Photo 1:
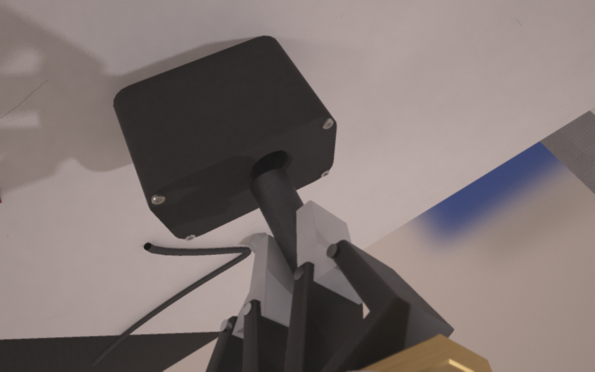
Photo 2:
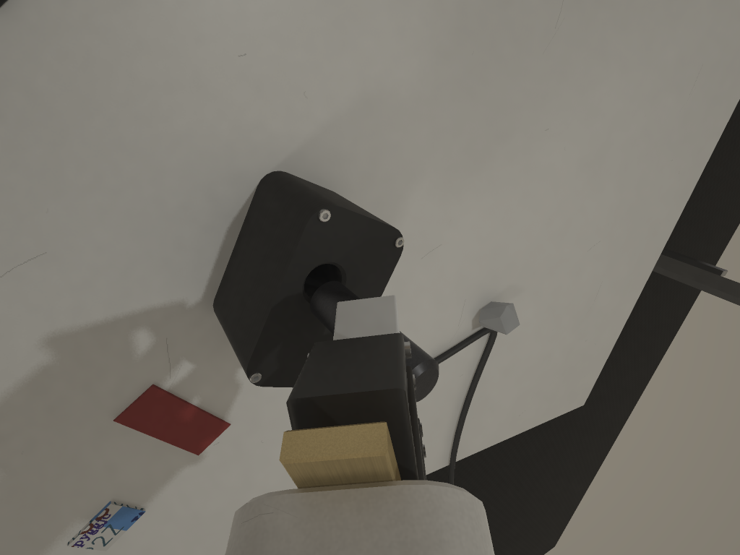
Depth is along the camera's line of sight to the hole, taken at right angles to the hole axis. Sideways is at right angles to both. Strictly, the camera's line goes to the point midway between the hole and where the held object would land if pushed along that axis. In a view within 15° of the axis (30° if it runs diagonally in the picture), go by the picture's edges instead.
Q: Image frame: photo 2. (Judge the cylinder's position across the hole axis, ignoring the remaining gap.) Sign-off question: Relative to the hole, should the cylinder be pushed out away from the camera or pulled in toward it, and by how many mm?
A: In toward the camera, 2.7 mm
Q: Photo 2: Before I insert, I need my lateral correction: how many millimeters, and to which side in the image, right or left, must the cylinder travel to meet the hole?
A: 3.7 mm, right
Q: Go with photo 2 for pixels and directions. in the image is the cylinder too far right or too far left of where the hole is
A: too far left
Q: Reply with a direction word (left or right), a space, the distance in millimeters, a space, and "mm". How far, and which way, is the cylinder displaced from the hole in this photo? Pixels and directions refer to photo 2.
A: left 3.7 mm
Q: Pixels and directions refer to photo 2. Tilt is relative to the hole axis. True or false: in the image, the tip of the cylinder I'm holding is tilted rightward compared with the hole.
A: False
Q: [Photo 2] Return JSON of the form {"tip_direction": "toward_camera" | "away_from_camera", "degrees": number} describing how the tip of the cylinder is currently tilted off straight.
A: {"tip_direction": "toward_camera", "degrees": 5}
